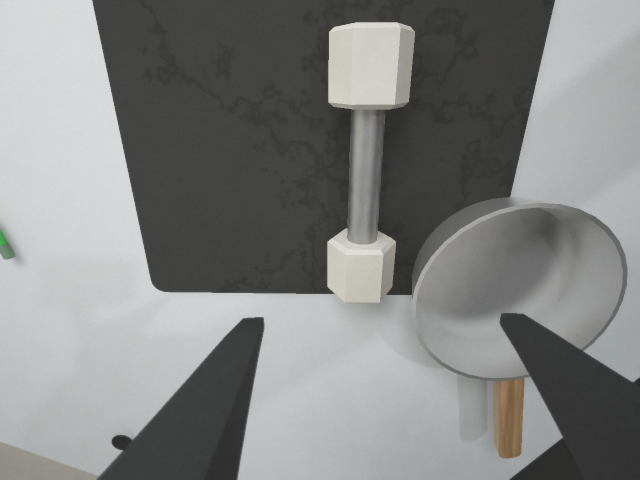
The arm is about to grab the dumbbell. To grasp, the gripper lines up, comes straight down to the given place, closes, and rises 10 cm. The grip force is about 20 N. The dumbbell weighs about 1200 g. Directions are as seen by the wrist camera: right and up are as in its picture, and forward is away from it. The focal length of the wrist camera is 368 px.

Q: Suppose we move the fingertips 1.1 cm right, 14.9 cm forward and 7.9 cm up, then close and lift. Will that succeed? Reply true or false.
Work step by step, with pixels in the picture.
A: Open fingertips: (307, 175) and (418, 173)
Their height above the table: 1.8 cm
Way in: clear.
The fingers overlap it by 1.8 cm from their tips.
Width at the pads: 2.3 cm
Once gripped, the pads press on it head-on.
Weight: about 1200 g
Center of mass: (365, 177), 0.1 cm horizontally from the middle of where it's gripped
The pads can hold that.
Answer: true
